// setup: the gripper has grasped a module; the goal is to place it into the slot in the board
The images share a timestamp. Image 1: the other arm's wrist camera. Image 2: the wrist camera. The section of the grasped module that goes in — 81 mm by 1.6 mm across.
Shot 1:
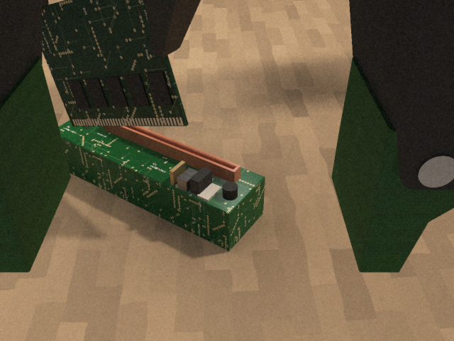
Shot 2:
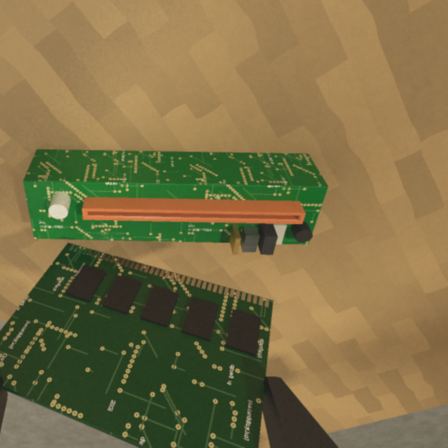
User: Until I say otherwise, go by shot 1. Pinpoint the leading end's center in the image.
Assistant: [124, 125]

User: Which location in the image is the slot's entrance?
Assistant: [166, 140]

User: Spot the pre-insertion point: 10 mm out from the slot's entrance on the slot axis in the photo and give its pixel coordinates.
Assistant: [164, 123]

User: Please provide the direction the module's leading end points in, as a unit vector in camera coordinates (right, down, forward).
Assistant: [0.25, 0.88, 0.40]

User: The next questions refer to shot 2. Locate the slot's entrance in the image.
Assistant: [192, 216]

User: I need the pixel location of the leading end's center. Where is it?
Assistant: [162, 270]

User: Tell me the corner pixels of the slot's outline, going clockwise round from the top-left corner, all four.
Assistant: [91, 212], [295, 216], [294, 220], [91, 216]

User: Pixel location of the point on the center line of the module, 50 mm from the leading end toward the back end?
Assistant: [109, 392]

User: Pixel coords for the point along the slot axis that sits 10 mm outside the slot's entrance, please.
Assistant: [195, 234]

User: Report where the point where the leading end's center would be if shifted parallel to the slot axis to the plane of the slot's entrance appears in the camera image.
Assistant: [161, 244]

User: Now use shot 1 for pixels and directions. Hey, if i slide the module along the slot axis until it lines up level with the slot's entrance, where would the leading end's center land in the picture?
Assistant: [128, 148]

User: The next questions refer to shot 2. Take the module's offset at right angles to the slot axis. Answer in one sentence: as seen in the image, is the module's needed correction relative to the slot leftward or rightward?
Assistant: Its needed correction is rightward.

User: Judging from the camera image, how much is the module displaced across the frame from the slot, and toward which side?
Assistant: 13.1 mm toward the left

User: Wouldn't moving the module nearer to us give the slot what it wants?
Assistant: Yes

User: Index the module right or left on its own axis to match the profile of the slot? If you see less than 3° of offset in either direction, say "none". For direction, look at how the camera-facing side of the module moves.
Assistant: none

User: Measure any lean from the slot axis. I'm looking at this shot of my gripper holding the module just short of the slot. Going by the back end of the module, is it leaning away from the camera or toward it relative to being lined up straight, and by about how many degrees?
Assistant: Toward the camera, 6°

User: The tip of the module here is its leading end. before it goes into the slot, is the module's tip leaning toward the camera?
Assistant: no

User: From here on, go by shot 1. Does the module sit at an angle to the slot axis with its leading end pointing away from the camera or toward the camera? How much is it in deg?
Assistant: Toward, 16°

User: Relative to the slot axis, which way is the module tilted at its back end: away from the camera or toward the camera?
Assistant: Away

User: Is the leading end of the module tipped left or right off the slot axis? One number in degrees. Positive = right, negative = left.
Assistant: 11

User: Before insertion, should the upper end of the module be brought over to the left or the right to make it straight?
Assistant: right
